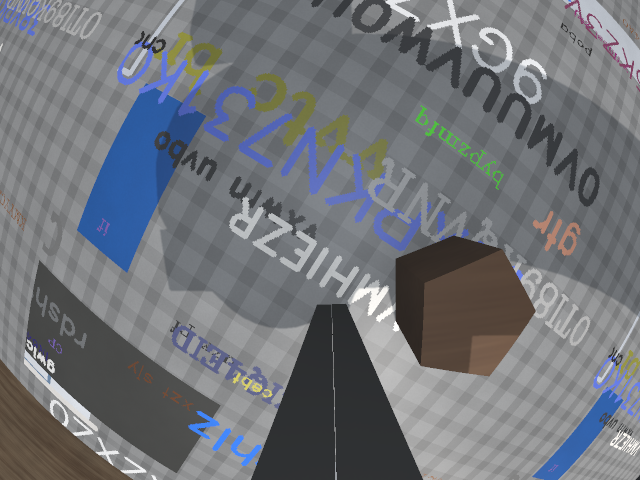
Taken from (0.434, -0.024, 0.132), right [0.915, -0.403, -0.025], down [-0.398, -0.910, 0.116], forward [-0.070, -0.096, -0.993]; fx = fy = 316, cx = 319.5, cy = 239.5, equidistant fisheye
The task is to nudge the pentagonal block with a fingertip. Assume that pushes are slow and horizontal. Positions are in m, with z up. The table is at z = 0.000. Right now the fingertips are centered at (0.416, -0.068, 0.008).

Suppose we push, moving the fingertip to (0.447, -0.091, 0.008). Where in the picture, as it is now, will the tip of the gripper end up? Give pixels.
(416, 335)

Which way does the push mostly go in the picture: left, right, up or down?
right

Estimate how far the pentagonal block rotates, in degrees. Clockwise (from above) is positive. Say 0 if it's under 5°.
-33
